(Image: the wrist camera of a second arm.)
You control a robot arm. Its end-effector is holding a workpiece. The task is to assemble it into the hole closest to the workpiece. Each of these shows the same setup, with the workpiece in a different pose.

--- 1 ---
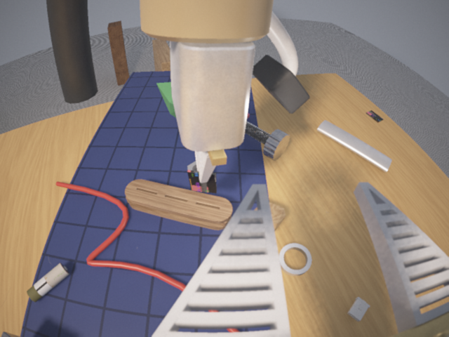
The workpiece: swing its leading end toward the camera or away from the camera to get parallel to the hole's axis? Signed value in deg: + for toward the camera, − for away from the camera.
+9

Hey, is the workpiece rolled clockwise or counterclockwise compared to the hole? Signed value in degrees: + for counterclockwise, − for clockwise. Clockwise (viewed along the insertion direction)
+6

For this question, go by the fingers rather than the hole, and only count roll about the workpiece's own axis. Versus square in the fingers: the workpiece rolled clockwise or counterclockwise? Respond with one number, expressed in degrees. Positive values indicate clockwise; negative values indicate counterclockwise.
+23

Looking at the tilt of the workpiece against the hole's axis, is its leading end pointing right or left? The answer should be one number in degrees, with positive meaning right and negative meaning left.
+3
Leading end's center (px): [203, 191]
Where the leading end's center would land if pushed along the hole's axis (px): [204, 204]

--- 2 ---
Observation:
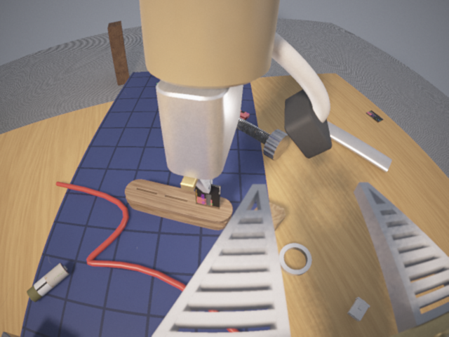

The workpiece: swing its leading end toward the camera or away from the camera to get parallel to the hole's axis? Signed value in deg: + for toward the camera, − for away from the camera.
0

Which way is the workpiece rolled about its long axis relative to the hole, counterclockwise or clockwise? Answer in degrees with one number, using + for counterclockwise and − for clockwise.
0

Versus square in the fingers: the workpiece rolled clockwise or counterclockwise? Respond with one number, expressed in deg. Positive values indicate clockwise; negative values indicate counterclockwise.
0

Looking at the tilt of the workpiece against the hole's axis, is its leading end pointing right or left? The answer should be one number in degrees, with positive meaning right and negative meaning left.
0
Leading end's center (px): [207, 204]
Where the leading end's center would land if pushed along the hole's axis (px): [207, 205]

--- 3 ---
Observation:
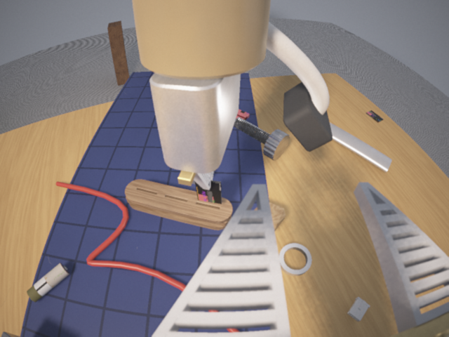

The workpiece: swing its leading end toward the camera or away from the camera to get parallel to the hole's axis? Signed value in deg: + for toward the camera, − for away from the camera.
0

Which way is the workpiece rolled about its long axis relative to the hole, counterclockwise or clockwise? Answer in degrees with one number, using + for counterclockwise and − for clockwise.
0

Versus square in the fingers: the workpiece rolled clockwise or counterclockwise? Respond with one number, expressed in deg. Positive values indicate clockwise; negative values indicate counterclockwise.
0

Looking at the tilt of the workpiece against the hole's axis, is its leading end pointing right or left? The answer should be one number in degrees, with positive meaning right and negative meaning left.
+4
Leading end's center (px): [209, 201]
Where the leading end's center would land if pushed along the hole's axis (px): [209, 204]

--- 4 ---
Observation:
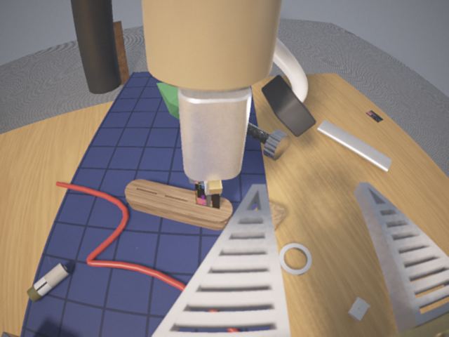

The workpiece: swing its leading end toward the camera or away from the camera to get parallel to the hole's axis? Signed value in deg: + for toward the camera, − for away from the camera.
0

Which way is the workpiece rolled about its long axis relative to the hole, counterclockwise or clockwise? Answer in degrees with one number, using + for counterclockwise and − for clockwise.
0

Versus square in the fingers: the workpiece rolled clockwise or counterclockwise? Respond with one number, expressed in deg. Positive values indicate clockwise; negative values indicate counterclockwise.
+21

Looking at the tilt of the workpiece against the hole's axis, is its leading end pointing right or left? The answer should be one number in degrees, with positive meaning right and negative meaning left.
0
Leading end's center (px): [207, 205]
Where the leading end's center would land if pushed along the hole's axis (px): [207, 205]

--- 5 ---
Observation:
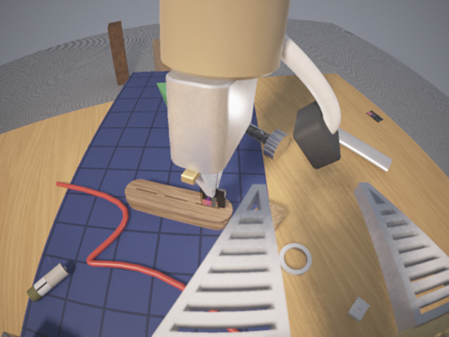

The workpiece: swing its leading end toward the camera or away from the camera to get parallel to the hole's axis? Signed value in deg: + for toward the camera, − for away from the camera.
+6

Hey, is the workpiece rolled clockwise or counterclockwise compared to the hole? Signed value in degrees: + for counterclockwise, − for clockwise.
+1

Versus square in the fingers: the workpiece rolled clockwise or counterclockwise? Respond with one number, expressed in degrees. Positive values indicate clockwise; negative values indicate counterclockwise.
-8

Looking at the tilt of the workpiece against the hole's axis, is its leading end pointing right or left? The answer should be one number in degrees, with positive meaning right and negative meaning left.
+2
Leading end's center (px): [213, 205]
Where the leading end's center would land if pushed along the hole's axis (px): [213, 206]

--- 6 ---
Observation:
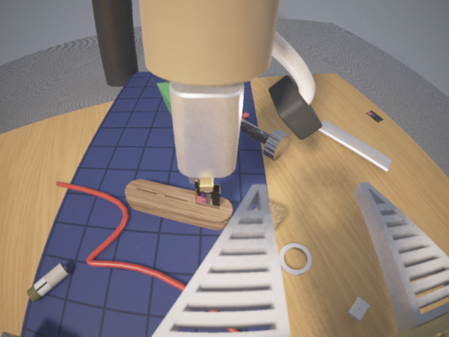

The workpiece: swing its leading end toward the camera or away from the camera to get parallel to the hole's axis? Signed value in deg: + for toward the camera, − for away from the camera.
0

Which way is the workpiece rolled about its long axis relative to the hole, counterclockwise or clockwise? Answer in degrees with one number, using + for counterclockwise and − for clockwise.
0

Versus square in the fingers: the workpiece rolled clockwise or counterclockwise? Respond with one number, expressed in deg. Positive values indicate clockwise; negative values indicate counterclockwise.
+15

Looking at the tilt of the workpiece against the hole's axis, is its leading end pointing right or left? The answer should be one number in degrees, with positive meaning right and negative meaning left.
0
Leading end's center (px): [207, 203]
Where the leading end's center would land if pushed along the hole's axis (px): [207, 205]

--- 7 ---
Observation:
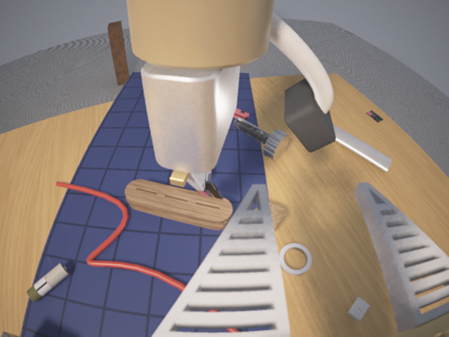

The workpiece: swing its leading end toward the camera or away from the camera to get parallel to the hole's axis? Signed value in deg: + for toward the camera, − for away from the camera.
+12

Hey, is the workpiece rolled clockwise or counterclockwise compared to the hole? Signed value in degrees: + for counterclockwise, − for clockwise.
-7

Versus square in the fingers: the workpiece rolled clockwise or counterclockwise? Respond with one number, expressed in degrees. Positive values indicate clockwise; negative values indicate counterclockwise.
+9

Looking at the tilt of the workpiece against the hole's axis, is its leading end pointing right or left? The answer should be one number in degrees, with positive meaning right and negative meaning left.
+17
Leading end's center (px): [211, 196]
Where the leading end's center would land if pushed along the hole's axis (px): [211, 206]
